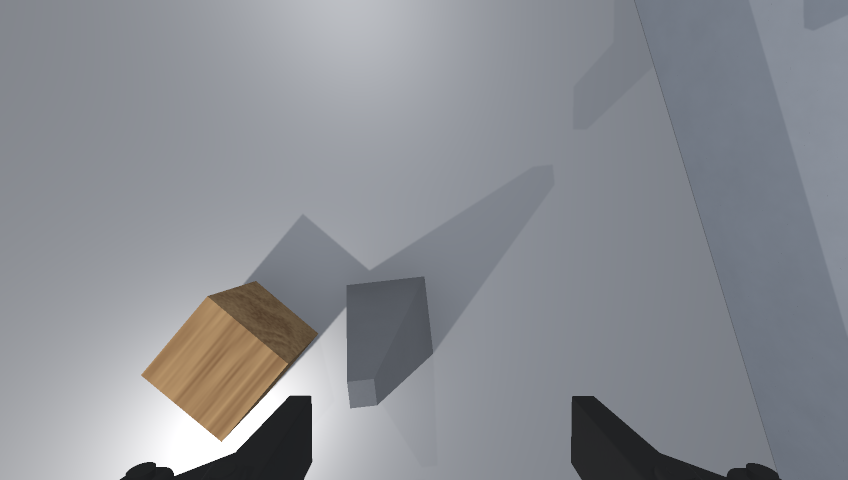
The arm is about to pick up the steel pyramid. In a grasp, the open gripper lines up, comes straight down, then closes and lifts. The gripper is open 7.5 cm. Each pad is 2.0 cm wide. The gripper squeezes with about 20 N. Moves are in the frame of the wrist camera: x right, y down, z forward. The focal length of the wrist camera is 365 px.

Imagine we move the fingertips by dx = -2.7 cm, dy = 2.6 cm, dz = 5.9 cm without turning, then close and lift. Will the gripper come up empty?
Yes.

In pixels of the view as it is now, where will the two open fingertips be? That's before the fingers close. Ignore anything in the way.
(292, 419) and (458, 419)

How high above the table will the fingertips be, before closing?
8.4 cm

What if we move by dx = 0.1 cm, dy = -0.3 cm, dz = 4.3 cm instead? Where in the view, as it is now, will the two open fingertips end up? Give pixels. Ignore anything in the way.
(347, 366) and (531, 366)

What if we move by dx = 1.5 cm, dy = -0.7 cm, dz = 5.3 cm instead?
(384, 350) and (557, 350)

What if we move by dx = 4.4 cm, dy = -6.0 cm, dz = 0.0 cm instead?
(462, 222) and (721, 222)

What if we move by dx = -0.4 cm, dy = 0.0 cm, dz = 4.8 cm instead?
(336, 370) and (514, 370)

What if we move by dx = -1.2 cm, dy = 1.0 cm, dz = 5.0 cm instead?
(320, 390) and (496, 391)

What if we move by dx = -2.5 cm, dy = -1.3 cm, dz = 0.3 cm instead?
(229, 382) and (482, 382)

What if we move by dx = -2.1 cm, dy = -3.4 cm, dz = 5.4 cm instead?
(302, 288) and (473, 288)
